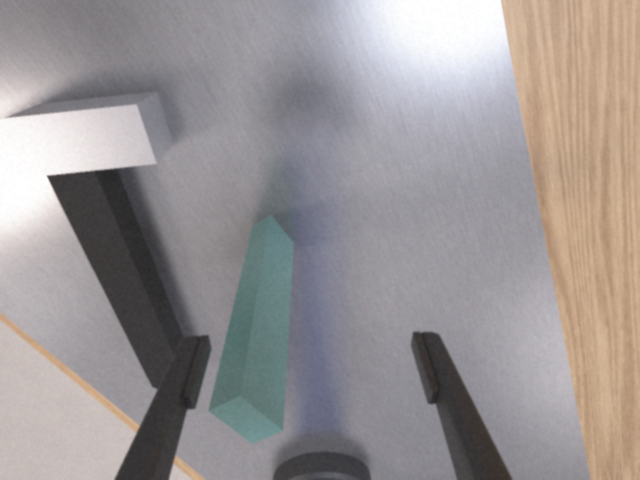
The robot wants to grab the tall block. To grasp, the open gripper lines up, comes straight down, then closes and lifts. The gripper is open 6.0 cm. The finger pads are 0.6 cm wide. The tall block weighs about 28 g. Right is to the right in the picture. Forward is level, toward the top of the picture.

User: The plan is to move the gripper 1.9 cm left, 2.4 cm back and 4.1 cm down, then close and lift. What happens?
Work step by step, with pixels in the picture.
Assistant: Open fingertips: [194, 309] and [337, 307]
Their height above the table: 6.4 cm
Way in: clear.
The fingers overlap it by 5.0 cm from their tips.
Width at the pads: 1.8 cm
Once gripped, the pads press on it head-on.
Weight: about 28 g
Center of mass: [263, 301], 0.3 cm horizontally from the middle of where it's gripped
The pads can hold that.
Answer: It's held firmly, and lifts cleanly.

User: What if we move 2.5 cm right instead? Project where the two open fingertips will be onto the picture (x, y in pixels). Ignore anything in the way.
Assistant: [294, 339] and [493, 336]

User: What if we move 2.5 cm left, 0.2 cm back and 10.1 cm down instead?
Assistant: [203, 197] and [319, 196]

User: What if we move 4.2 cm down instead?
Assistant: [233, 260] and [387, 258]

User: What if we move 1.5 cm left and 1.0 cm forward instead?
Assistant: [153, 316] and [365, 313]
